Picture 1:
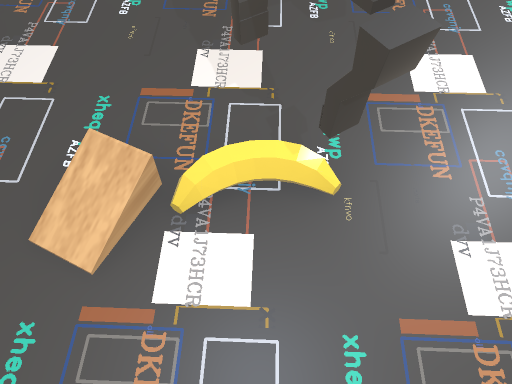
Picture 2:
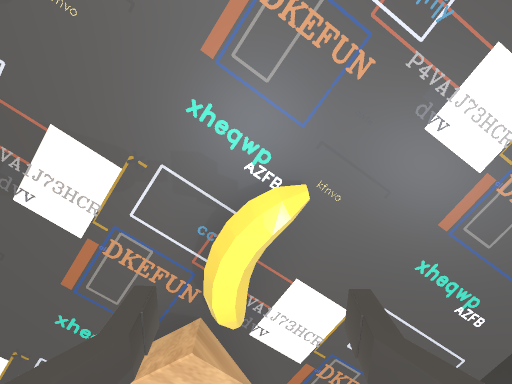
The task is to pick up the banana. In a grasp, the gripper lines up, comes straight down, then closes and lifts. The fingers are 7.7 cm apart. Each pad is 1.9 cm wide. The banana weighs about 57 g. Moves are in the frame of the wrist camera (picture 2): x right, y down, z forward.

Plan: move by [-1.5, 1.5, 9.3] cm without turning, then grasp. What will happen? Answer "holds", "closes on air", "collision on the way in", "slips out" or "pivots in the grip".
holds

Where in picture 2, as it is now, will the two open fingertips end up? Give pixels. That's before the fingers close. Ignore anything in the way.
[177, 280] and [287, 281]

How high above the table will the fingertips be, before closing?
0.7 cm
